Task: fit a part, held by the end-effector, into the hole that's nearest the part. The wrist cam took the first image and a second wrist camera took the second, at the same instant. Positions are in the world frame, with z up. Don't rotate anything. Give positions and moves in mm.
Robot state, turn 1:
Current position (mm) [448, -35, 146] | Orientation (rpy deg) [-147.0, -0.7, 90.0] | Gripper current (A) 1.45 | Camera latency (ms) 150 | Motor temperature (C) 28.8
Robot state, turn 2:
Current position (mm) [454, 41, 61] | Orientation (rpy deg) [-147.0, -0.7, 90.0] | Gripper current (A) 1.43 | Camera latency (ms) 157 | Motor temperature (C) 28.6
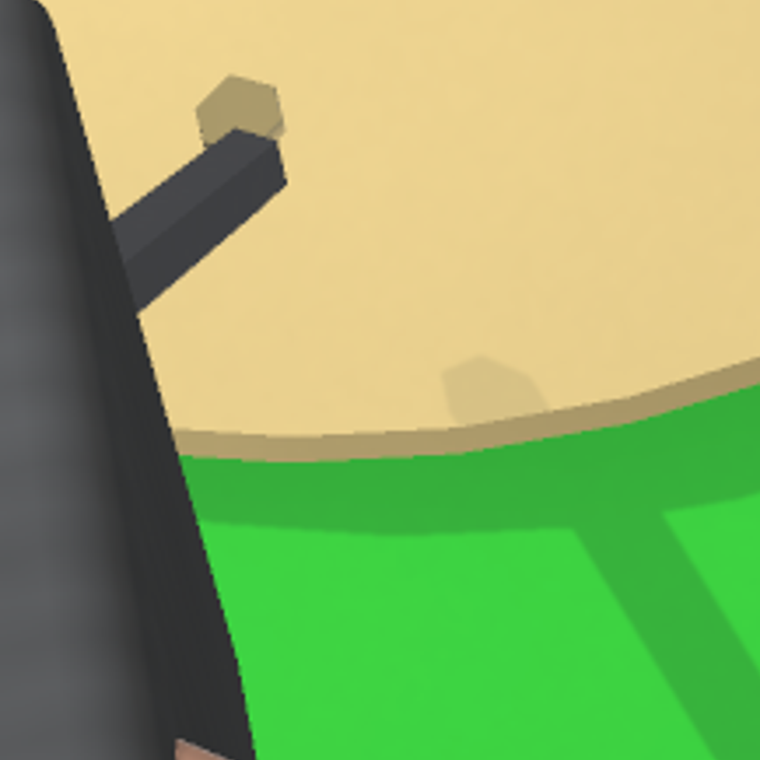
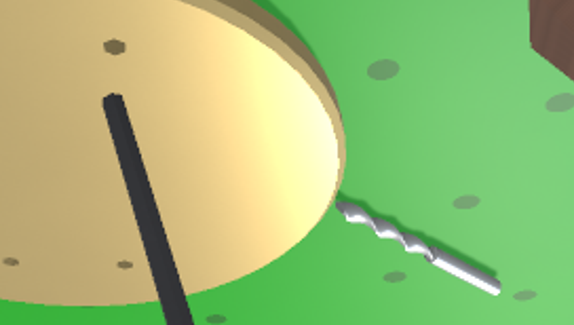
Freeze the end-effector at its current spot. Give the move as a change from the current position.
[0, 0, 0]
